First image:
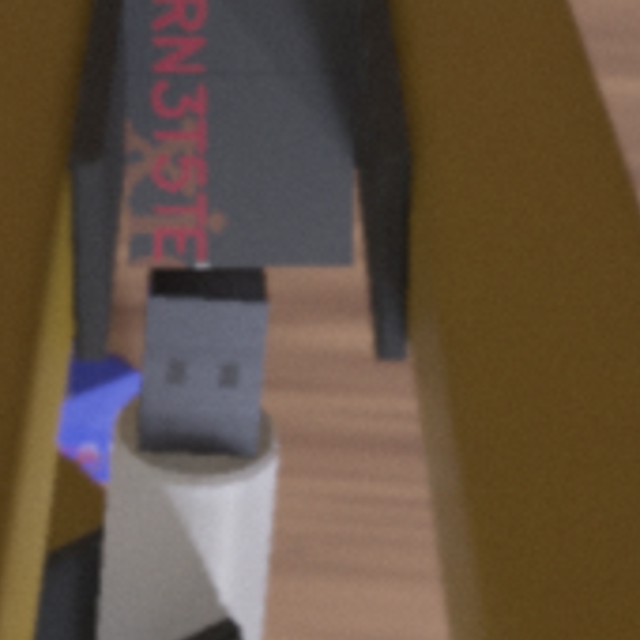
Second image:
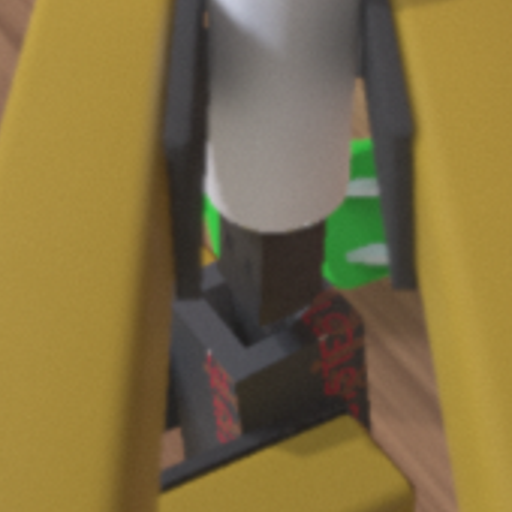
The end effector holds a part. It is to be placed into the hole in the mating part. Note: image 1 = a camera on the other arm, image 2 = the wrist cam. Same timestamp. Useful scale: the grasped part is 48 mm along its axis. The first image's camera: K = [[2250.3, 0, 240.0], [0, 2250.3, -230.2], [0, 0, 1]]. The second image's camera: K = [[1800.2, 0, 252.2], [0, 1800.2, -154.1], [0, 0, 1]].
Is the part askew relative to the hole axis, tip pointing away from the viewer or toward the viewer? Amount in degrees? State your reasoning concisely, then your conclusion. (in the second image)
If it were straight, the part would be seen about 46° from end-on
It's seen about 45° from end-on
Its tail end leans 46 - 45 = 1° toward the viewer, so its tip points away from the viewer
Final answer: away, 1°
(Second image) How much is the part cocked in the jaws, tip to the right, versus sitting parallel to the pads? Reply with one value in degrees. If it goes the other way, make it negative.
-4
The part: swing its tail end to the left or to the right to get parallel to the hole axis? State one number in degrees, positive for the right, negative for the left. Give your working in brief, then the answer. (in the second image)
Tip at [272, 287]
30 mm back along its center line: [283, 24]
If it were straight, that would be at [243, 20]
The difference has a component of 39.5 px to the right
At about 12.02 px/mm, that's 39.5 / 12.02 = 3.3 mm
Its tail end leans asin(3.3 / 30) = 6° that way, so its tip points to the left
Final answer: -6
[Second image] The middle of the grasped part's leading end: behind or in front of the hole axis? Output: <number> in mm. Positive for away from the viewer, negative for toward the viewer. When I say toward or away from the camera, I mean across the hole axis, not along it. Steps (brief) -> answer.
The second image: tip at [272, 287], hole at [258, 302]
The first image: tip at [207, 270], hole at [240, 226]
Let g be the gap along the axis, d the offset away from the second image's camera, and s the offset to the right in the second image
s ≈ 1.4 mm
In the second image it looks 1.2 mm out along the axis: 0.72 g + 0.7 d = 1.2
In the first image it looks 2.9 mm out along the axis: 0.93 g - 0.17 d - 0.34 s = 2.9
Solving: g = 3.3 mm, d = -1.7 mm
Final answer: -1.7
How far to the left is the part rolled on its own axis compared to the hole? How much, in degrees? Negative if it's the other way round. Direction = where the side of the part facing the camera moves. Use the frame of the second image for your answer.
2
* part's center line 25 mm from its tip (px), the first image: [182, 589]
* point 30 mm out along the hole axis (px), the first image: [240, 634]
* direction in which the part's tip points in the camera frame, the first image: [0.07, -0.96, -0.27]
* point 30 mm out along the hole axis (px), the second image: [228, 42]
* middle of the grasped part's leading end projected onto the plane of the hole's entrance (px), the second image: [275, 313]
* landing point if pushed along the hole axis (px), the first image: [207, 223]
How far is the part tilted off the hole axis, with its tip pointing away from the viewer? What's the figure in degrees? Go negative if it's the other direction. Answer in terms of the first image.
-5
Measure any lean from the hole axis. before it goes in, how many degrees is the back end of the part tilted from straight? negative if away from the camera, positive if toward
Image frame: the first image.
-5°
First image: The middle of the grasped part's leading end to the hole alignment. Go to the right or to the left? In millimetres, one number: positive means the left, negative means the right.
-2.2
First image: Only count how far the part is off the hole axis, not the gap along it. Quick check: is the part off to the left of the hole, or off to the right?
It's off to the left.
